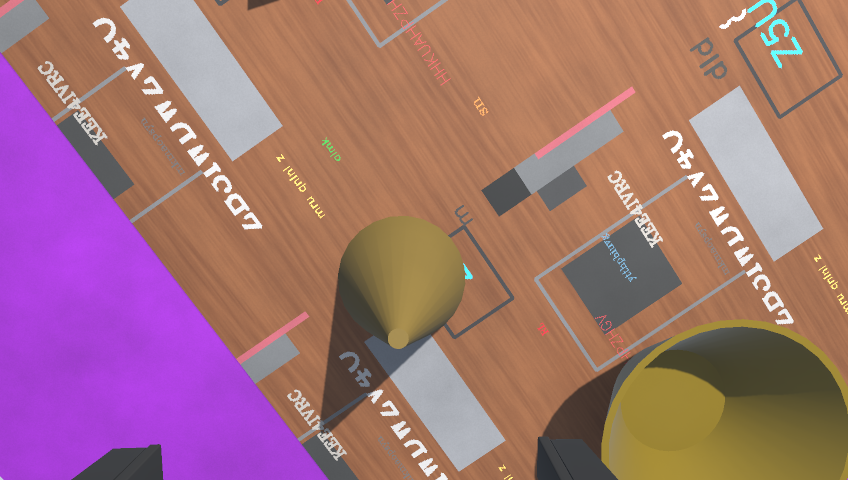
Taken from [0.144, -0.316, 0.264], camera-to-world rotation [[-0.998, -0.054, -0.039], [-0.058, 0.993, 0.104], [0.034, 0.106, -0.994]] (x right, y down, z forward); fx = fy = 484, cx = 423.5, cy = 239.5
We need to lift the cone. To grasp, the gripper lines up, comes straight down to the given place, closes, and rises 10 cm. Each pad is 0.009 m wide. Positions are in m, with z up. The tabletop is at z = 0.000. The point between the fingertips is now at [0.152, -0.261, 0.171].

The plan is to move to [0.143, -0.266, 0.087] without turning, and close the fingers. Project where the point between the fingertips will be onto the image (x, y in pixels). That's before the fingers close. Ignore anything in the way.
[403, 323]

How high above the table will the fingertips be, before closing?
0.087 m

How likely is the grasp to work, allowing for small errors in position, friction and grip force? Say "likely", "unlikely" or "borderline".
likely
